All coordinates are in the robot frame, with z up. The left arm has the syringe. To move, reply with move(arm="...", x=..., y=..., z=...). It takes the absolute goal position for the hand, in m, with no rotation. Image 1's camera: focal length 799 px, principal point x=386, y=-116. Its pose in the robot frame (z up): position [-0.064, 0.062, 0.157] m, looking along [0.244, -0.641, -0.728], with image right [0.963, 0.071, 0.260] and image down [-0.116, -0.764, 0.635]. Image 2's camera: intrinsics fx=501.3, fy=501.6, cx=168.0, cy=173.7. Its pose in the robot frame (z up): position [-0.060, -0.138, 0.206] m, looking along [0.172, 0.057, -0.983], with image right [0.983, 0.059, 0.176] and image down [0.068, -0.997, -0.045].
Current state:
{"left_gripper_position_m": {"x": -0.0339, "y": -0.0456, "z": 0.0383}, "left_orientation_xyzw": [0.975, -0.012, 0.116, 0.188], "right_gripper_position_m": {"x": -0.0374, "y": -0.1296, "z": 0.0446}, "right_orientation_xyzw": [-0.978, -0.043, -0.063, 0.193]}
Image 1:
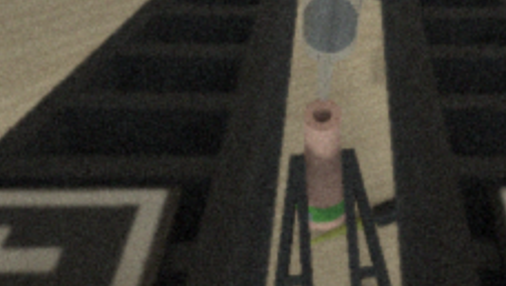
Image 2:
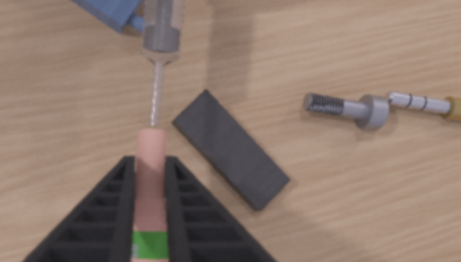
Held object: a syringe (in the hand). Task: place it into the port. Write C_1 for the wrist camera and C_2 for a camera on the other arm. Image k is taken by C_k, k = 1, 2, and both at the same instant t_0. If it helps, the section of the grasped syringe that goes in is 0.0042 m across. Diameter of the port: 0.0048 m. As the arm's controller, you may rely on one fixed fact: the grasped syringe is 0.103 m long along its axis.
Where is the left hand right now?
{"x": -0.0339, "y": -0.0456, "z": 0.0383}
